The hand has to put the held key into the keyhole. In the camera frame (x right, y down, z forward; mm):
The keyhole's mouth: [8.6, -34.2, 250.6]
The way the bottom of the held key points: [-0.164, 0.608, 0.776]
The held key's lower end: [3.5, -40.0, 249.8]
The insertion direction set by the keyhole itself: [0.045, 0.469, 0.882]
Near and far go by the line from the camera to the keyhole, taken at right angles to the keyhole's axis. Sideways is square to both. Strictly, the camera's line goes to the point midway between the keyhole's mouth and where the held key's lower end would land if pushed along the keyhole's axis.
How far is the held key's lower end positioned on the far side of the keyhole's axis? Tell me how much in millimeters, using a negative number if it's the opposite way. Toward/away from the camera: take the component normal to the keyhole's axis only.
4.9

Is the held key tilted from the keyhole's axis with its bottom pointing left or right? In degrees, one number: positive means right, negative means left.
-12

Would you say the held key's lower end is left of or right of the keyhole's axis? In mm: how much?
Left, 4.8 mm

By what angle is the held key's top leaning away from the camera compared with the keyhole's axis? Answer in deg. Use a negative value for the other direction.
10
